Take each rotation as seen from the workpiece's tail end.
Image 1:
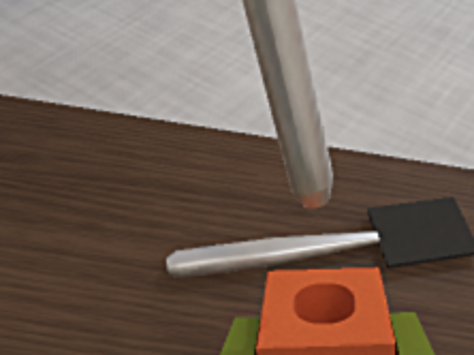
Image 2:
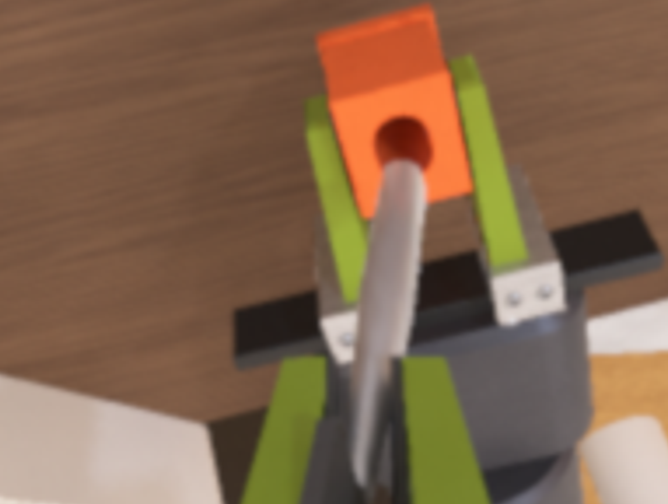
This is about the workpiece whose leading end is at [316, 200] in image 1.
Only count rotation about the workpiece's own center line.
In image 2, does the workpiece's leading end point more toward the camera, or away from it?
away
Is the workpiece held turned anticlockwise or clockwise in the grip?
anticlockwise
